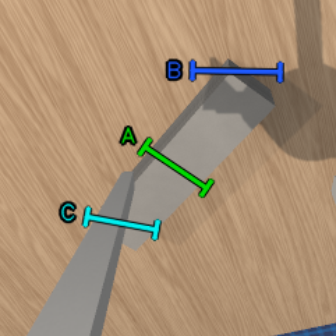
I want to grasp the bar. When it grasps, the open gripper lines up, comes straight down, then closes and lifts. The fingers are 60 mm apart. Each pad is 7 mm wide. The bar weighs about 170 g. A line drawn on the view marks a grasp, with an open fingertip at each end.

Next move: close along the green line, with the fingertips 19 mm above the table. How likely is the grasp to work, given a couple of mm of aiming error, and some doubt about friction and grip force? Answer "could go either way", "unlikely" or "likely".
likely
